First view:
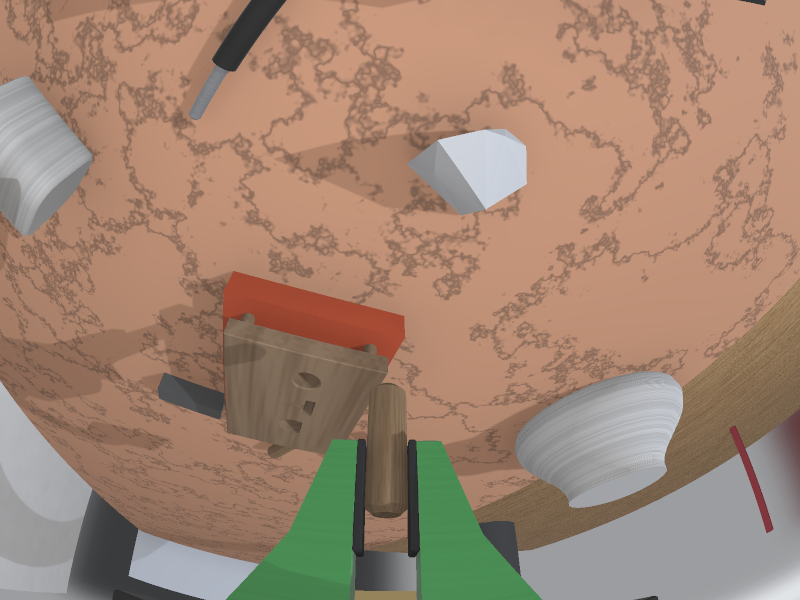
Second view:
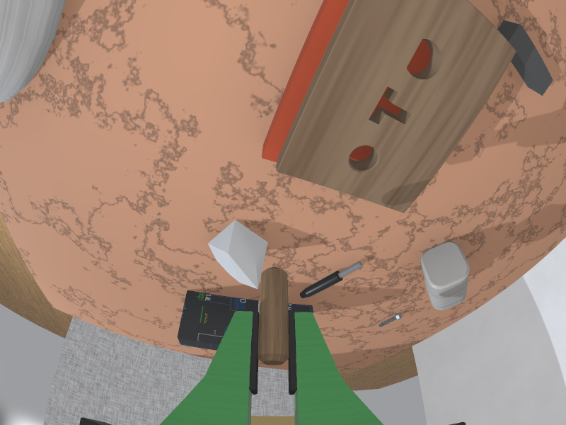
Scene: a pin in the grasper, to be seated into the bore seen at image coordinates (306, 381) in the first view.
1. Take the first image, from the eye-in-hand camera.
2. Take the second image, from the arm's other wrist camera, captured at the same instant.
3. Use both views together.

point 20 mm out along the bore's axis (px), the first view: (297, 429)
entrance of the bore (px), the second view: (364, 159)
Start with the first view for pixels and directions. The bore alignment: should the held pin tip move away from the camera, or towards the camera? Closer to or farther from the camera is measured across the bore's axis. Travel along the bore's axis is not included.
away
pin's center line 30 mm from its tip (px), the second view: (273, 355)
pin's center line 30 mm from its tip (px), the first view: (386, 504)
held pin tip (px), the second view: (274, 271)
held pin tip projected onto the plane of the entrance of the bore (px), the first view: (388, 322)
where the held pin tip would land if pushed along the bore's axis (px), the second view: (275, 224)
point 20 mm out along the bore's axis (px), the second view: (381, 196)
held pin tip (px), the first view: (387, 389)
